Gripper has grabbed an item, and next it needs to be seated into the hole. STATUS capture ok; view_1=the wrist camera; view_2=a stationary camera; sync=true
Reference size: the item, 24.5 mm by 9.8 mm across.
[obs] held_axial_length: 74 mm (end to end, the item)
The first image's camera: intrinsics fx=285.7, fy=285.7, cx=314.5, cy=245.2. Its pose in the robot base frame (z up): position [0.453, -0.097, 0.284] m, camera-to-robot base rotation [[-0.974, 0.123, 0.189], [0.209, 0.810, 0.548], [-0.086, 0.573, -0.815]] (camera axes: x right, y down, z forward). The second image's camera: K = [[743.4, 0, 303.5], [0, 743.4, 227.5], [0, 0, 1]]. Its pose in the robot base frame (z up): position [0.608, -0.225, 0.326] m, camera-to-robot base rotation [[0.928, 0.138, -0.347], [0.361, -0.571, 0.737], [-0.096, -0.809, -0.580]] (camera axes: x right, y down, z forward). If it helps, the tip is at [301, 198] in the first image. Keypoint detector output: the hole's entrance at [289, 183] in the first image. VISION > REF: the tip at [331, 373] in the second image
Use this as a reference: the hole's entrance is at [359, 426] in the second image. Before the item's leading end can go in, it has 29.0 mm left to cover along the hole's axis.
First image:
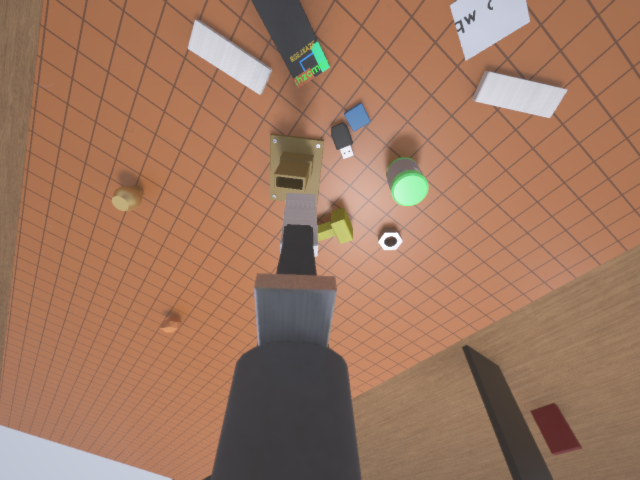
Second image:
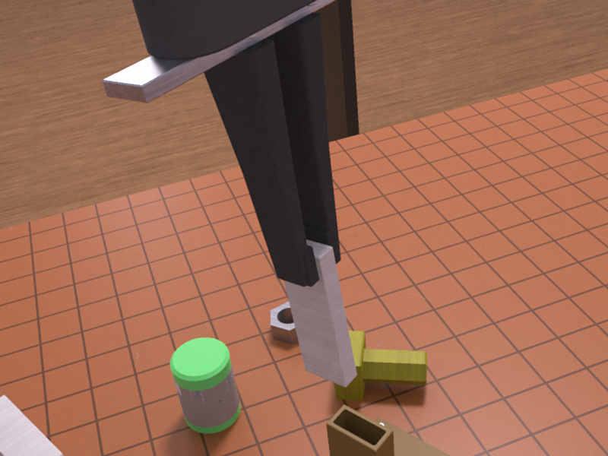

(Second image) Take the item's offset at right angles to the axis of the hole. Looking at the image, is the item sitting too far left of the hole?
Yes
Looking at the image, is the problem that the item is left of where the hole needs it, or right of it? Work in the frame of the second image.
It's left of it.
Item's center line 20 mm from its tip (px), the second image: [324, 341]
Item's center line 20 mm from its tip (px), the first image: [300, 209]
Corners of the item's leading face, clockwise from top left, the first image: [287, 193], [314, 194], [314, 203], [287, 202]
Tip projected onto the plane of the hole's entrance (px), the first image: [304, 185]
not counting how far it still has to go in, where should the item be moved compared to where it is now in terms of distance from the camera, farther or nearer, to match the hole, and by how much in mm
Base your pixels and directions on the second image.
nearer, 9.4 mm
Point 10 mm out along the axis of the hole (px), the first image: [287, 187]
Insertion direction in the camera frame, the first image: [0.09, -0.57, 0.81]
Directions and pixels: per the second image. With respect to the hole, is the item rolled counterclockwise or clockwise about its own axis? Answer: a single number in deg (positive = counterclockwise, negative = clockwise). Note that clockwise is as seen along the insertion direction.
1
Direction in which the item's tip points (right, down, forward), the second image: [0.18, 0.84, 0.52]
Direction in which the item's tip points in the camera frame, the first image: [-0.02, -0.58, 0.81]
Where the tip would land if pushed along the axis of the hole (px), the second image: [335, 413]
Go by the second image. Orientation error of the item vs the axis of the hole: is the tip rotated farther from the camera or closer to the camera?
Closer
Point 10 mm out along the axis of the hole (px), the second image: [358, 413]
